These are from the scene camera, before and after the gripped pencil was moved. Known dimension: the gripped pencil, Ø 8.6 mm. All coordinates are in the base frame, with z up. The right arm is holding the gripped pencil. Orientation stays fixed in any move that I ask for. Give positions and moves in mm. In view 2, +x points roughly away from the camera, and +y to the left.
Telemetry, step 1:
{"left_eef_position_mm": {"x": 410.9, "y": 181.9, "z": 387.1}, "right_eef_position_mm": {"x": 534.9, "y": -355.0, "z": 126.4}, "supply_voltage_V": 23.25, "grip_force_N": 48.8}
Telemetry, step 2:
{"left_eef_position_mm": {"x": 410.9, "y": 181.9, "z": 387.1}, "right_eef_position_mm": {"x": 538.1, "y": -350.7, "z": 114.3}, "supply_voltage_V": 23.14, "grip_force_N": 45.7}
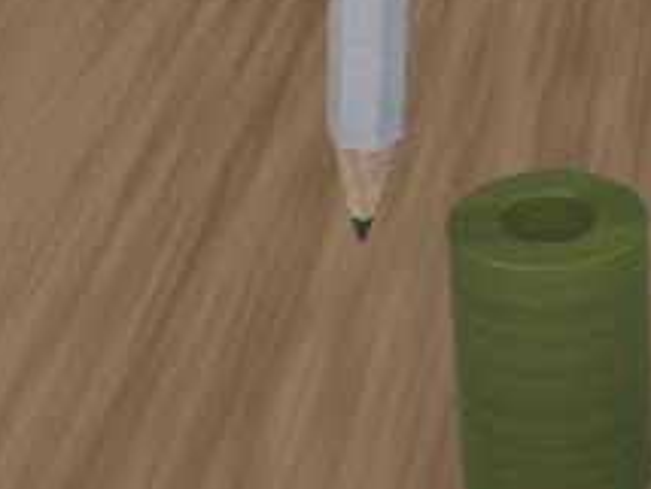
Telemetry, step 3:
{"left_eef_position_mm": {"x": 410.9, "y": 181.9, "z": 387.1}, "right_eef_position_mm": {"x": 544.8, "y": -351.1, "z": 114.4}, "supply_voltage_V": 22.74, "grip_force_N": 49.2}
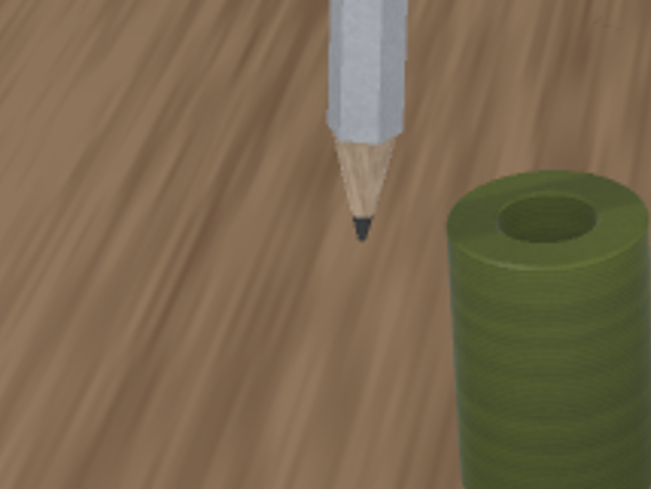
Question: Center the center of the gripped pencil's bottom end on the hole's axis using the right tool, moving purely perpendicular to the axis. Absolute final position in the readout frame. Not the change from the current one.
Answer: {"x": 547.3, "y": -372.4, "z": 114.4}
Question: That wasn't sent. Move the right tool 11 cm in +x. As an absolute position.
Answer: {"x": 654.8, "y": -351.1, "z": 114.4}
